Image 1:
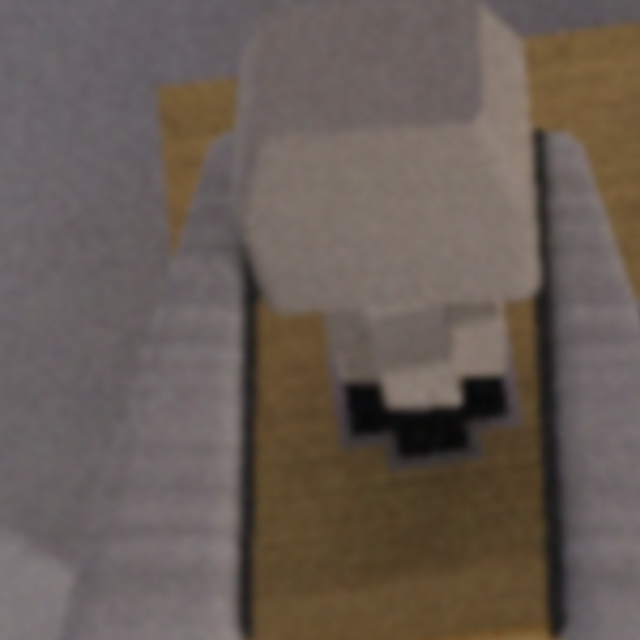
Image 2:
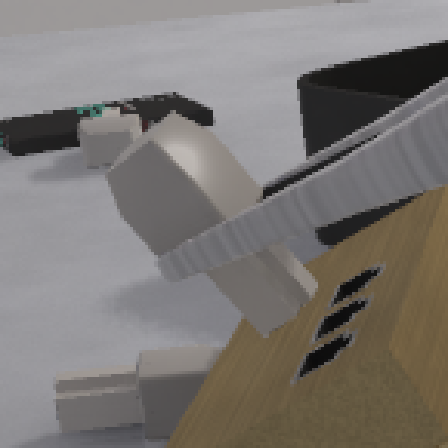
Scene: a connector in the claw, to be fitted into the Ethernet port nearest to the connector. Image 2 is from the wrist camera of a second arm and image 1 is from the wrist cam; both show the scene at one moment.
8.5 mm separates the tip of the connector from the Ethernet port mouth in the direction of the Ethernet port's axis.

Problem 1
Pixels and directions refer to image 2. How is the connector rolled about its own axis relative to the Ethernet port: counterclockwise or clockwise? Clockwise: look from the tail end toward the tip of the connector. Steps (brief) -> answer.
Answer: Across its tip, its midline runs from (268,325) to (311,295)
Matched to the Ethernet port, that would run from (267,327) to (311,294)
So it's rolled about 7° clockwise
Answer: Clockwise
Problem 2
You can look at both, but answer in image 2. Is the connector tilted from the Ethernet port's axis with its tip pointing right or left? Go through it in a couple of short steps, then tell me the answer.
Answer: Tip at (289,310)
30 mm back along its center line: (152,157)
If it were straight, that would be at (172,141)
The difference has a component of 24.9 px left
At about 6.91 px/mm, that's 24.9 / 6.91 = 3.6 mm
Its tail end leans asin(3.6 / 30) = 7° that way, so its tip points right
Answer: Right
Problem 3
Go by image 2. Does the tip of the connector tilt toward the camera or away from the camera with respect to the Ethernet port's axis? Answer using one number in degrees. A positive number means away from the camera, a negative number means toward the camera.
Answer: 2
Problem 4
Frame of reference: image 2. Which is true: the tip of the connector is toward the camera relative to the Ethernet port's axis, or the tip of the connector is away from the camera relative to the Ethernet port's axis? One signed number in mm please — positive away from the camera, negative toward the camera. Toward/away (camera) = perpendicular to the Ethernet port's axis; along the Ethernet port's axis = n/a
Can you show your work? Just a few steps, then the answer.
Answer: Image 2: tip at (289,310), Ethernet port at (320,356)
Image 1: tip at (423,339), Ethernet port at (423,383)
Let g be the gap along the axis, d the offset away from image 2's camera, and s the offset to the right in image 2
s ≈ 0.1 mm
In image 2 it looks 8.3 mm out along the axis: 0.98 g + 0.2 d = 8.3
In image 1 it looks 0.1 mm across the axis (right is positive): 0.91 d + 0.41 s = 0.1
Solving: g = 8.5 mm, d = 0.1 mm
Answer: 0.1
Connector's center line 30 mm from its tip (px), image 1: (373,91)
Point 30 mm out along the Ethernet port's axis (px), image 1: (416,198)
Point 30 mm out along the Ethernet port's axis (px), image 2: (206,191)
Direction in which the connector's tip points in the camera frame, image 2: [0.59, 0.71, 0.38]
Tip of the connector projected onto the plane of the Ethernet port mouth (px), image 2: (321,356)
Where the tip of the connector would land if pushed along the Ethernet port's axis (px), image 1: (425,384)
